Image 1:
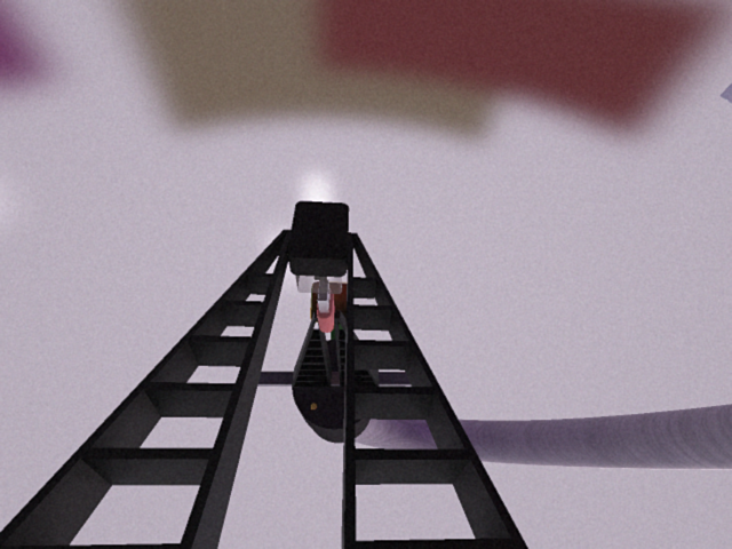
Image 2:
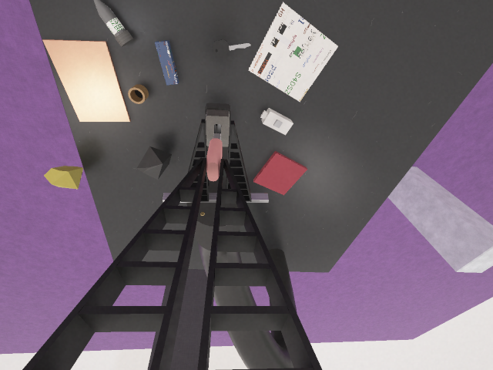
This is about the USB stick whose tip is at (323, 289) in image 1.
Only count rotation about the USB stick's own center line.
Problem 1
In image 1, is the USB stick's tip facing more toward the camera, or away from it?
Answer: toward
